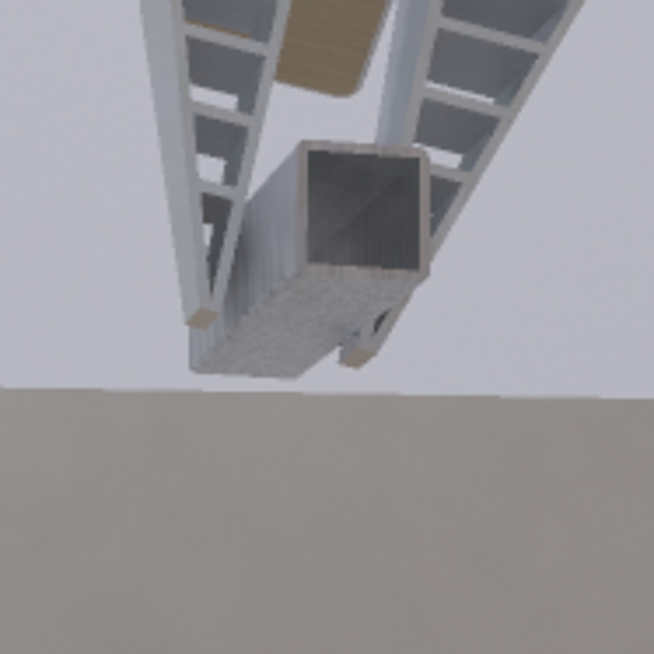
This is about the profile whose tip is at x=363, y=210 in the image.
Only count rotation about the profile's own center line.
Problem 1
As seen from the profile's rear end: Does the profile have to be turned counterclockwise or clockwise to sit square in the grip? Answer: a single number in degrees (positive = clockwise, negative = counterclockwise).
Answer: -11
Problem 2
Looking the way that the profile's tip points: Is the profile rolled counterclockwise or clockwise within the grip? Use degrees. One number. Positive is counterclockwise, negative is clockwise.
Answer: -11
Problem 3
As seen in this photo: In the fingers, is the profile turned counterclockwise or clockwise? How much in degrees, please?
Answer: 11° counterclockwise
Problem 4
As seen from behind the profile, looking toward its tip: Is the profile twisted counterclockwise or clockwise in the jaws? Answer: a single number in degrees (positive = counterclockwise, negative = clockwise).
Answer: -11
